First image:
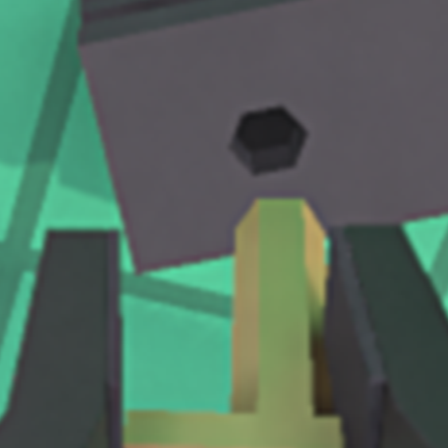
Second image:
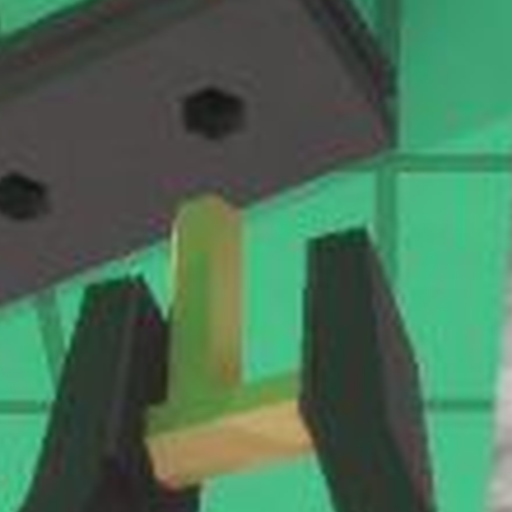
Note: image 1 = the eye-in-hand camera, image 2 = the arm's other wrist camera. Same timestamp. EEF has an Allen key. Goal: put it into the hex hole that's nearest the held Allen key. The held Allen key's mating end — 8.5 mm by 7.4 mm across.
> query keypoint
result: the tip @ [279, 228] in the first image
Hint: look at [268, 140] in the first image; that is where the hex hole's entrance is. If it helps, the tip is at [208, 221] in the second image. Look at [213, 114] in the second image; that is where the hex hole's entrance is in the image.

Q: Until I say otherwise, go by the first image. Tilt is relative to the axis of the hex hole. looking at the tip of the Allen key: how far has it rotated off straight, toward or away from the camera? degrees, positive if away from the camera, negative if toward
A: -4°
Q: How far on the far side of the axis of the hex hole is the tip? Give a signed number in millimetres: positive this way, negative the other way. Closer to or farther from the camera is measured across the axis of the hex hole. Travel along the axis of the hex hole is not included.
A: 0.0
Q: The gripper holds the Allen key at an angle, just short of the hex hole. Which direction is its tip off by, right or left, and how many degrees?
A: Right, 6 degrees
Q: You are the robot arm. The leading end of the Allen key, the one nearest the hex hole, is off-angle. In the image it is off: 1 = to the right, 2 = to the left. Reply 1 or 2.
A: 1
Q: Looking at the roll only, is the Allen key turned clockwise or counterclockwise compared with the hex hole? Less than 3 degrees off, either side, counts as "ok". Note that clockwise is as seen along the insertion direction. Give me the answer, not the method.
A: Clockwise
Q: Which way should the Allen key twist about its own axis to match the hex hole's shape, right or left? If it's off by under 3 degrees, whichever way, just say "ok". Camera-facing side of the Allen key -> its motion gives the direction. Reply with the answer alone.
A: Left
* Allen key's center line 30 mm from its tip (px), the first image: [282, 423]
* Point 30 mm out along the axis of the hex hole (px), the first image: [297, 275]
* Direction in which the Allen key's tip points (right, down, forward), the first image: [0.08, -0.55, 0.83]
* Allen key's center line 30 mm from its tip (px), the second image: [202, 399]
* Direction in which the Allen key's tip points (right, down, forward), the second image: [-0.08, -0.63, 0.77]
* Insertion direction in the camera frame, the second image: [-0.02, -0.71, 0.70]
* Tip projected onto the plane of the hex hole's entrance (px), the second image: [219, 111]
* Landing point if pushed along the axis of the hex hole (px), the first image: [261, 142]
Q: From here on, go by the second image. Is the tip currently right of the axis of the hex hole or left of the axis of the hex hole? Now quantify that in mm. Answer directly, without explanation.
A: Right, 0.6 mm
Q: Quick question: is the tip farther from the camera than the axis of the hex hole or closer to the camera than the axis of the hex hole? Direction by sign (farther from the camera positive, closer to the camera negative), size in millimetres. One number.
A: -0.5
